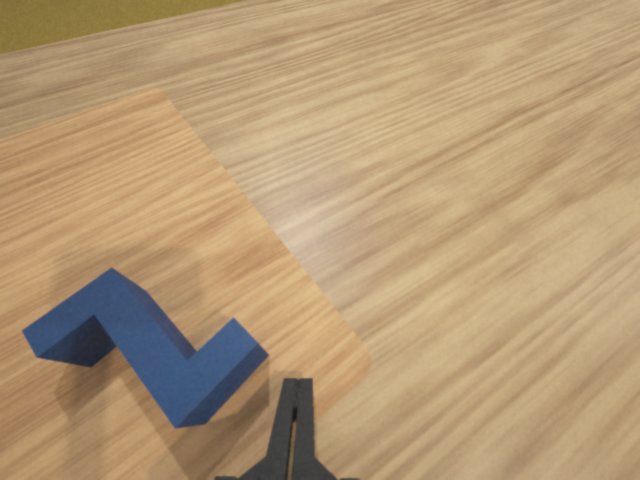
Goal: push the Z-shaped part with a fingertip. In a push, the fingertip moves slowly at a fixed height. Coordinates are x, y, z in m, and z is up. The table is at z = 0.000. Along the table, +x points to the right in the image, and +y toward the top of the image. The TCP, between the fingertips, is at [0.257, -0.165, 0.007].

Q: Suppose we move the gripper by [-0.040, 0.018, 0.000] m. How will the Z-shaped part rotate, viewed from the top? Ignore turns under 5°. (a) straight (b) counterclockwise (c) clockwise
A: b

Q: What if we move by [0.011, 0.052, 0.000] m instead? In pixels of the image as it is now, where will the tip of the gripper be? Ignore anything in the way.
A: [320, 286]

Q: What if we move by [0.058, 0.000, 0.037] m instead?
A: [444, 379]
